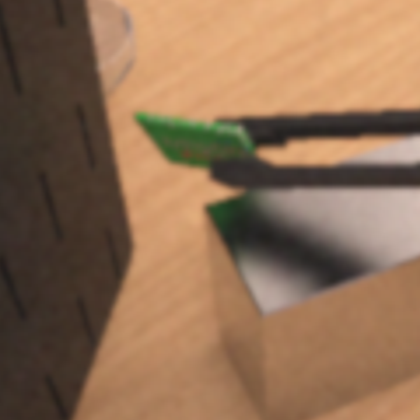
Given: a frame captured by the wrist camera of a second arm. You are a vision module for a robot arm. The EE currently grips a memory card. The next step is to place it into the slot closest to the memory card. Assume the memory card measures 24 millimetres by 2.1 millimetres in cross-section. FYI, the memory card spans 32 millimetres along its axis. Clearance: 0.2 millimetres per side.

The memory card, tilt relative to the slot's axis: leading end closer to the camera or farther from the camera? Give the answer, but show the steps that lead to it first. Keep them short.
If it were straight, the memory card would be seen about 73° from end-on
It's seen about 57° from end-on
Its rear end leans 73 - 57 = 16° closer to the camera, so its leading end points farther from the camera
=> Farther

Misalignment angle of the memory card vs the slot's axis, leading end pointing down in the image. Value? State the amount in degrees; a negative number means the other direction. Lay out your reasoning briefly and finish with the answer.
Leading end at [152, 138]
30 mm back along its center line: [248, 153]
If it were straight, that would be at [259, 149]
The difference has a component of 5.2 px down in the image
At about 3.81 px/mm, that's 5.2 / 3.81 = 1.4 mm
Its rear end leans asin(1.4 / 30) = 3° that way, so its leading end points up in the image
=> -3

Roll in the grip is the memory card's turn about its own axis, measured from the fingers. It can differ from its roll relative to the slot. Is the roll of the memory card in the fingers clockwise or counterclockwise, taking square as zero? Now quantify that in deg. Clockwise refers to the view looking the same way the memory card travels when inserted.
Clockwise, 16 degrees

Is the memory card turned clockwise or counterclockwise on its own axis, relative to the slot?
Counterclockwise

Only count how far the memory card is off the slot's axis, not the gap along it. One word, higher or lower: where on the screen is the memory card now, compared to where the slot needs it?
higher

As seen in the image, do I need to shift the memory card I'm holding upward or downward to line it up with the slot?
downward
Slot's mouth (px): [86, 137]
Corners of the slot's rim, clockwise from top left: [80, 100], [95, 167], [92, 173], [77, 106]
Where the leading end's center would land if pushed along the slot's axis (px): [96, 132]
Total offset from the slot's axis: 7.3 mm
